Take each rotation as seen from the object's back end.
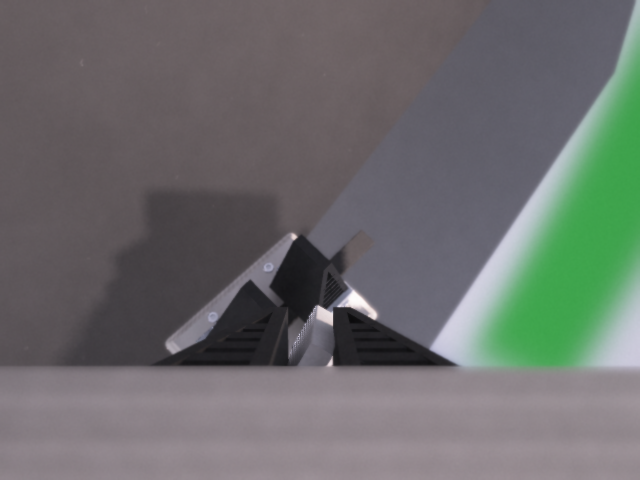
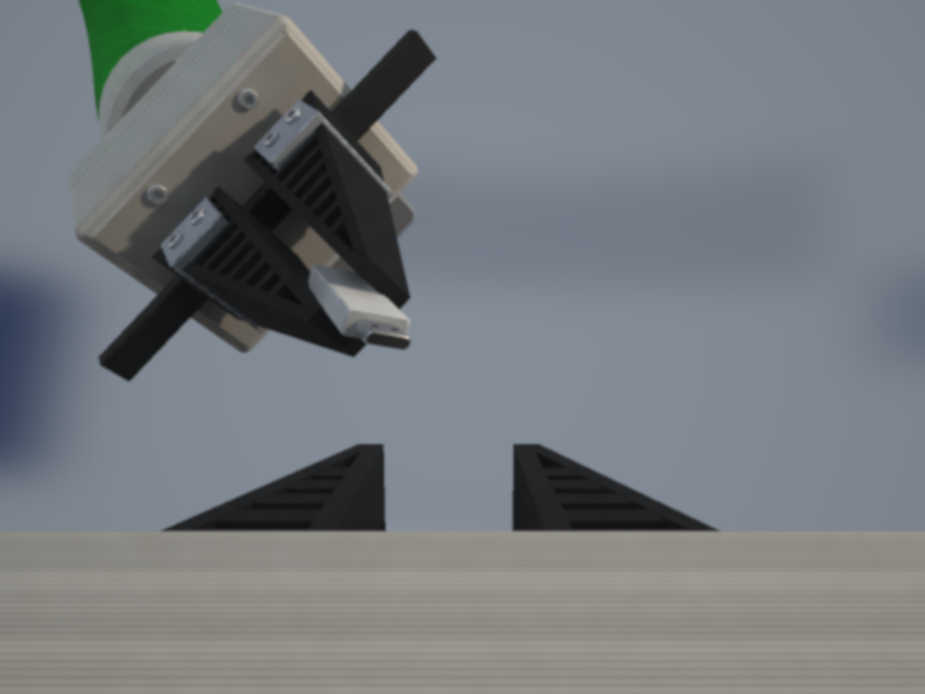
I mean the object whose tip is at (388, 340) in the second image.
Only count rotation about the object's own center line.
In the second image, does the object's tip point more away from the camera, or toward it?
Toward
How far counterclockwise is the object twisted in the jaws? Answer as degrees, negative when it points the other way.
-30
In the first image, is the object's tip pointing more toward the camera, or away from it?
Away
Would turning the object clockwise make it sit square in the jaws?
No
